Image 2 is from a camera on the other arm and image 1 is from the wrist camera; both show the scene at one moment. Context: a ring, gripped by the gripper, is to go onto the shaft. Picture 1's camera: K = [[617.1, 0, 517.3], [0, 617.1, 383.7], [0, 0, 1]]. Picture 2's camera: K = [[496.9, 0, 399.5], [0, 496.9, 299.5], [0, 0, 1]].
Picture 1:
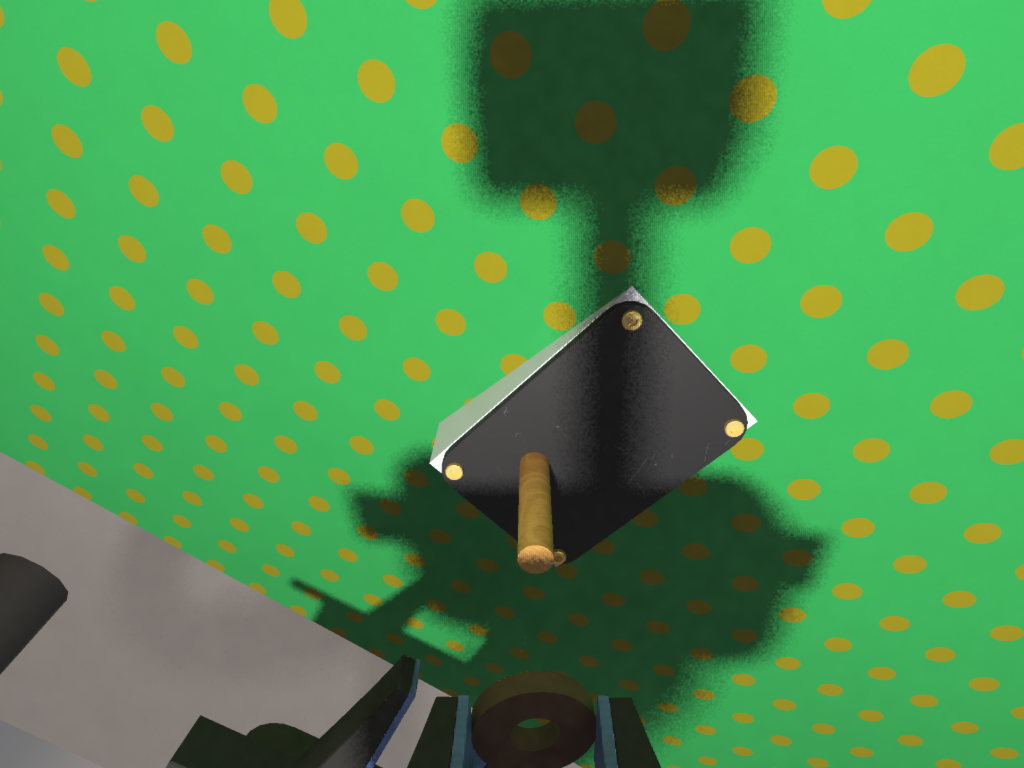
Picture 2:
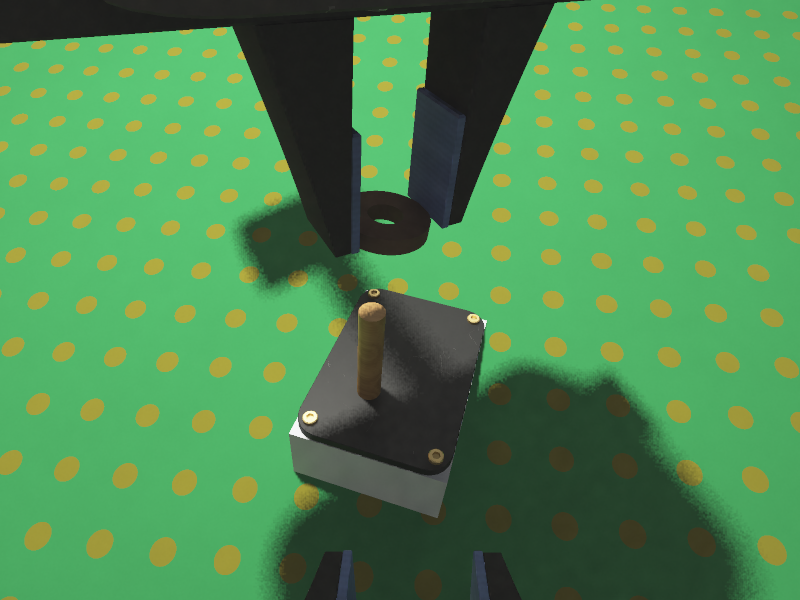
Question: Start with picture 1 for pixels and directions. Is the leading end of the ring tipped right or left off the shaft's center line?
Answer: Left
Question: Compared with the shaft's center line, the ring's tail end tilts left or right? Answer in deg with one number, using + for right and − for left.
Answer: +5
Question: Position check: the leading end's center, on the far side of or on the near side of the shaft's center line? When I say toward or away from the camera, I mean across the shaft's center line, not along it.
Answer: Far side
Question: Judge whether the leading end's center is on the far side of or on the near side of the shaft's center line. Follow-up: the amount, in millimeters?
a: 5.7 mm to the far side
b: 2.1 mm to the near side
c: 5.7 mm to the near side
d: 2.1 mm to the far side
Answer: a
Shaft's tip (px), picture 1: [535, 559]
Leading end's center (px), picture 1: [532, 712]
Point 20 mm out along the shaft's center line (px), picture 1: [536, 625]
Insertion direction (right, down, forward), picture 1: [0.02, -0.44, 0.90]
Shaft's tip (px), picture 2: [372, 311]
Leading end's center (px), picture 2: [383, 229]
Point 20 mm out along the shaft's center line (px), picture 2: [374, 262]
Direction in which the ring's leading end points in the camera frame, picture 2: [-0.15, 0.75, 0.65]
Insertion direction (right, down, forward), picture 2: [-0.07, 0.73, 0.68]
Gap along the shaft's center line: 35.6 mm
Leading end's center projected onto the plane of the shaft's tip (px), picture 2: [378, 324]
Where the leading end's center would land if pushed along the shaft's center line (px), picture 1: [531, 578]
